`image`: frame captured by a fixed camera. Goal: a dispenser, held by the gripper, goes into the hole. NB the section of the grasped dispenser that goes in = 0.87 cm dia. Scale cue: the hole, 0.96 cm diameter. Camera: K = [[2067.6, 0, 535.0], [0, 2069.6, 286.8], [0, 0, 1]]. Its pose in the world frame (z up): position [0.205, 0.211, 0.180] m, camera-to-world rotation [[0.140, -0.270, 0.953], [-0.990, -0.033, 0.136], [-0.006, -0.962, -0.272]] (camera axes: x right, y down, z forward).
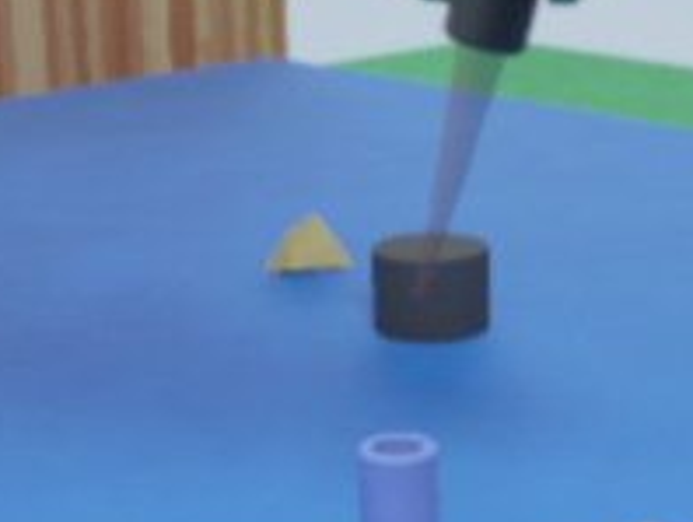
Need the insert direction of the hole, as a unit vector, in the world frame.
[0.00, 0.00, -1.00]

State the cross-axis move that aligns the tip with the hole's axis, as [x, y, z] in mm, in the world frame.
[0.2, 4.6, 0.0]

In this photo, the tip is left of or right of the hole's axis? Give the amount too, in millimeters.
Right, 4.4 mm

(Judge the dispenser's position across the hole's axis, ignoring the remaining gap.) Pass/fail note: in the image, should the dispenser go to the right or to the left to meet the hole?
To the left

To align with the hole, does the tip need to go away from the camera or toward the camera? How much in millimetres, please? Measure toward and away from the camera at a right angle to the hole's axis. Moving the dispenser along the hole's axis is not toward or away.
Away, 1.2 mm

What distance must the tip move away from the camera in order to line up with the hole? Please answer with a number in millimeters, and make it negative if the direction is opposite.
1.2
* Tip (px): (419, 296)
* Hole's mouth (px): (397, 446)
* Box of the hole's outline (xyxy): [371, 437, 424, 455]
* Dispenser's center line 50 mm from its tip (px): (488, 23)
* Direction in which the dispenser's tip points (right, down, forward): [-0.25, 0.93, 0.28]
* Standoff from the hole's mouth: 28.3 mm
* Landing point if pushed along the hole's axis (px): (422, 448)
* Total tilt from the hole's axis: 15°
